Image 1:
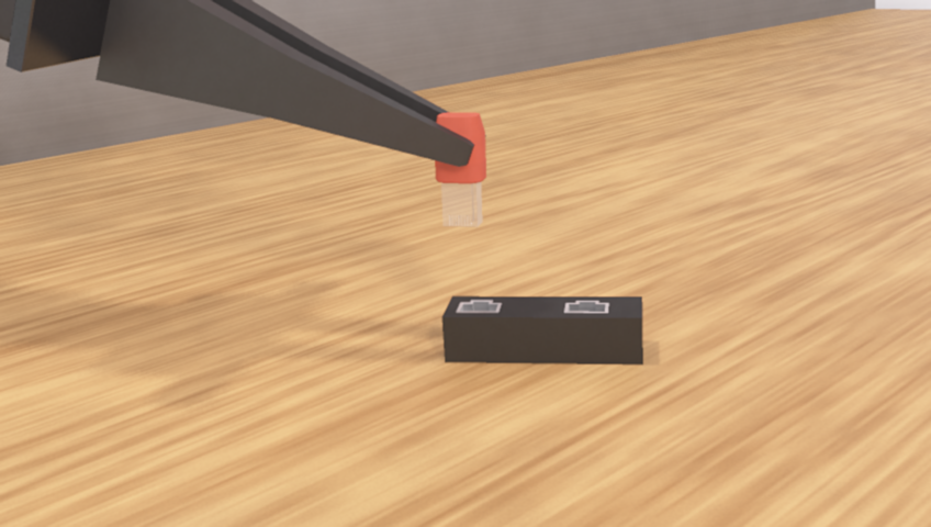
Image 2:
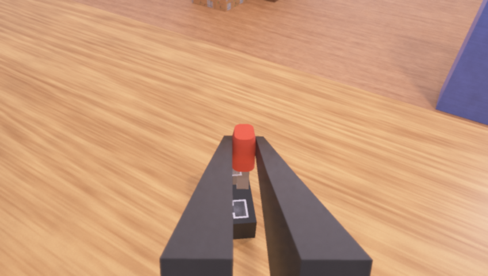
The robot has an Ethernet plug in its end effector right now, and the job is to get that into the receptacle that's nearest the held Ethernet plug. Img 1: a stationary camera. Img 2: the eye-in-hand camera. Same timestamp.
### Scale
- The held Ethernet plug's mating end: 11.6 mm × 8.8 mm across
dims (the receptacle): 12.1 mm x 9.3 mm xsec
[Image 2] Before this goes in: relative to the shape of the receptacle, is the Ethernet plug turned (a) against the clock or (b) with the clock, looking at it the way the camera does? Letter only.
b
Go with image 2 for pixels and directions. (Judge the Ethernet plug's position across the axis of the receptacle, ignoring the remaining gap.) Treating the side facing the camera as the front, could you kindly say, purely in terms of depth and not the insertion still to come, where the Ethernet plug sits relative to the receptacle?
In front of it
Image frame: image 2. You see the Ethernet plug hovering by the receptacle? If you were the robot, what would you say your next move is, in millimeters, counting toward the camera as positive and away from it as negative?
-3.9 mm
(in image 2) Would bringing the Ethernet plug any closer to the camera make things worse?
Yes
